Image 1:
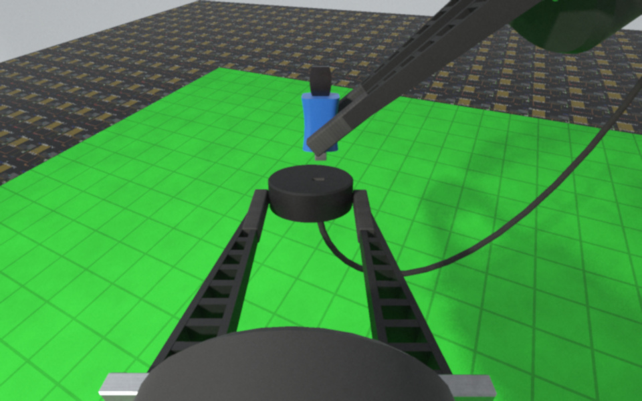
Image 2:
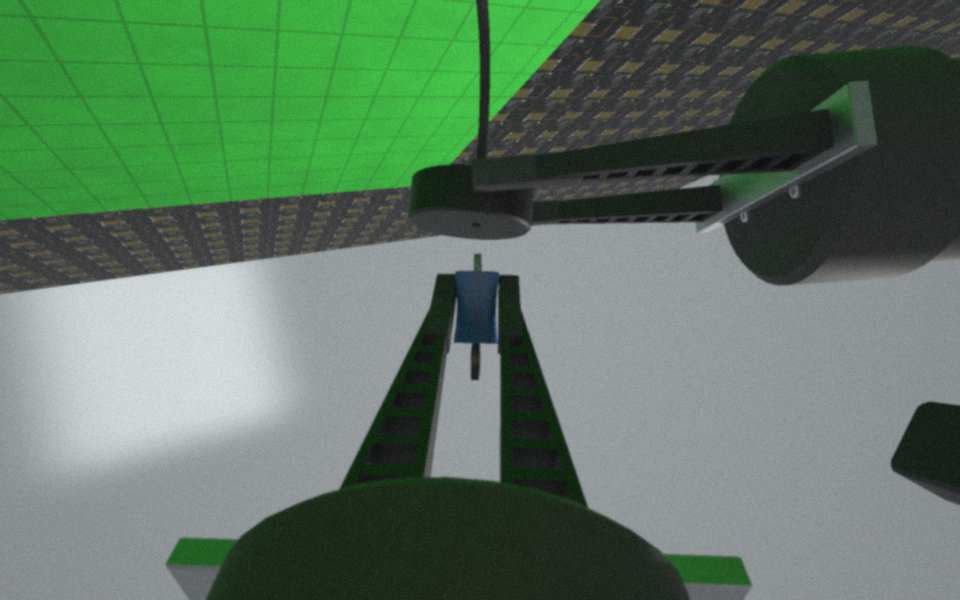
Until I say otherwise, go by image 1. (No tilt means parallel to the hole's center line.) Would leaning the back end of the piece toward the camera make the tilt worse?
Yes
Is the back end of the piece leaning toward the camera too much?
Yes
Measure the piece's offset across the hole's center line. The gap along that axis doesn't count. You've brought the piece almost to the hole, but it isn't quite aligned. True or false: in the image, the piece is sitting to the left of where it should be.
False
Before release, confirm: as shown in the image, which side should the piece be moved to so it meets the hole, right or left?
Left
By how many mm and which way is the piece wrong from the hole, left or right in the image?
1.3 mm right
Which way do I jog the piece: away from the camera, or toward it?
away
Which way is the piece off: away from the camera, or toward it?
toward
